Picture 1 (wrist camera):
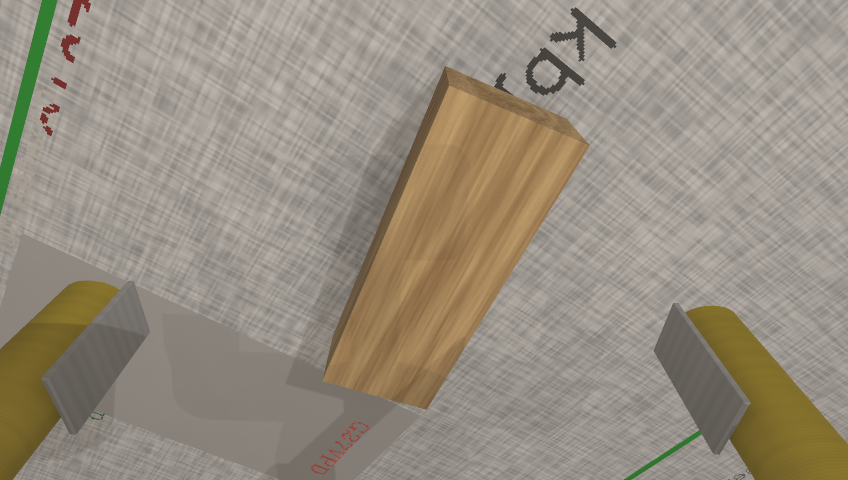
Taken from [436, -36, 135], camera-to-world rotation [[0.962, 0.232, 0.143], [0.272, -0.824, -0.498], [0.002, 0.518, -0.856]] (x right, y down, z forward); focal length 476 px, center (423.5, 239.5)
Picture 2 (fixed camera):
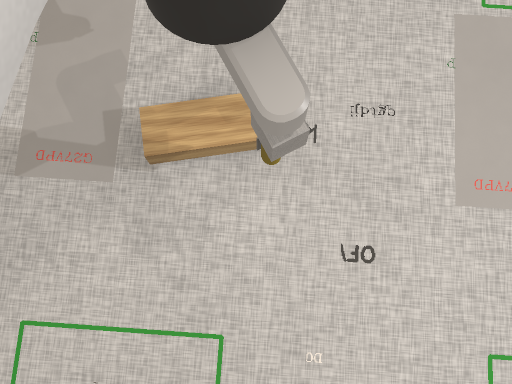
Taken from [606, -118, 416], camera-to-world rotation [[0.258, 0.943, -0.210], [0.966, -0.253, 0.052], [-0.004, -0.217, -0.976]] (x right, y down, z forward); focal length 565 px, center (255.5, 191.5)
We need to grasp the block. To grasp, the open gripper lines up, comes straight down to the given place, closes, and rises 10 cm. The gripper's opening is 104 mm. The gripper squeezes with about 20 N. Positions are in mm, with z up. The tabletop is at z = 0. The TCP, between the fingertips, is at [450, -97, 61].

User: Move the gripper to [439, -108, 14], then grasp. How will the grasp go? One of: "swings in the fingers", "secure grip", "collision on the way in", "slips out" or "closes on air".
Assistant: secure grip

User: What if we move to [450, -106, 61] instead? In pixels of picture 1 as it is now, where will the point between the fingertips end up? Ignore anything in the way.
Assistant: [395, 350]

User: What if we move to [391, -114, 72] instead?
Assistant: [69, 358]
